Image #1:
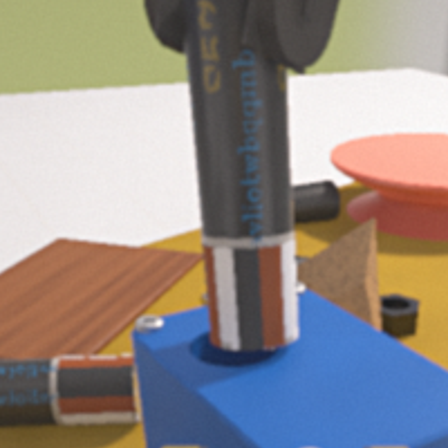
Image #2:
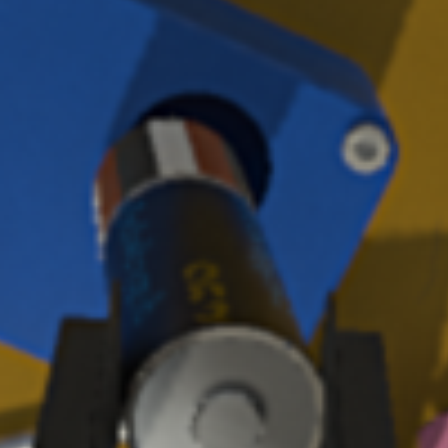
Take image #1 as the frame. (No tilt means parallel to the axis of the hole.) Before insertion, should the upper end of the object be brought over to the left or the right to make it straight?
right
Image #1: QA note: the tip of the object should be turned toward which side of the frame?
Left
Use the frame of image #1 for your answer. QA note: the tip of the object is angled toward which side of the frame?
Right
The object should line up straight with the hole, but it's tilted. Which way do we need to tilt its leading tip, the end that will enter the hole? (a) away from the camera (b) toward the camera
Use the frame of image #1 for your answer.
a
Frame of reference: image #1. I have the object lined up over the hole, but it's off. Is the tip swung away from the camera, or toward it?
Toward the camera.
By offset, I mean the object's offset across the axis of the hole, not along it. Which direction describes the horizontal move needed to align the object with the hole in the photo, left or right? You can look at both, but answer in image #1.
Left
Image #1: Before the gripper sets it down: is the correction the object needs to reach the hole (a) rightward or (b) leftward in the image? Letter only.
b
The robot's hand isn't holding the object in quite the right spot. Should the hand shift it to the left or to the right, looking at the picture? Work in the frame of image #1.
It should shift it to the left.
